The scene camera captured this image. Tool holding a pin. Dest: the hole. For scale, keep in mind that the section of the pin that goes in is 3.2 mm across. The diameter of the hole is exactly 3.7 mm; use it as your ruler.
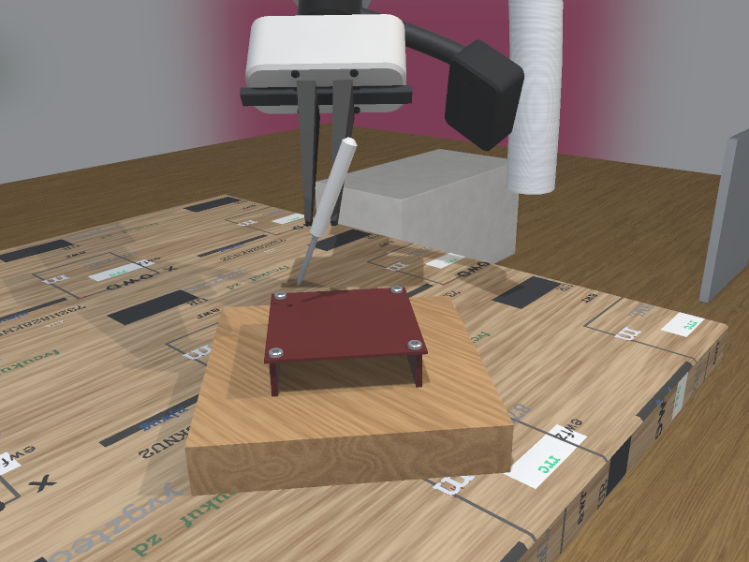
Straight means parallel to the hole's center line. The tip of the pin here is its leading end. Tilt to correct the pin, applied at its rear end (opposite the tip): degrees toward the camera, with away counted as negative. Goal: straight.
-6.7°
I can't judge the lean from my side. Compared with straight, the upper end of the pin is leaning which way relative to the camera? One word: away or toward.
toward
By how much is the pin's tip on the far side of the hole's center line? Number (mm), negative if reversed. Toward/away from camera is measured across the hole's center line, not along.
-1
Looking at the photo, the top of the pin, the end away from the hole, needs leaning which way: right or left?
left
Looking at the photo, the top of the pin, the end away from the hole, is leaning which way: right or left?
right
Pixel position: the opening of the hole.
x=289, y=305
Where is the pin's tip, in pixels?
x=297, y=286
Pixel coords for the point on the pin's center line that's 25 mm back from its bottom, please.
x=311, y=247
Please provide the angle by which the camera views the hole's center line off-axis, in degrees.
66.2
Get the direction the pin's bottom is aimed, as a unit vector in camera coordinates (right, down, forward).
[-0.35, 0.84, 0.41]
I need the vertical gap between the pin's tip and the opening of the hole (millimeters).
12
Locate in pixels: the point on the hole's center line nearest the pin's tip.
x=288, y=286
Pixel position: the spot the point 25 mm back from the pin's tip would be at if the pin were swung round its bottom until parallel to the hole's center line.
x=294, y=243
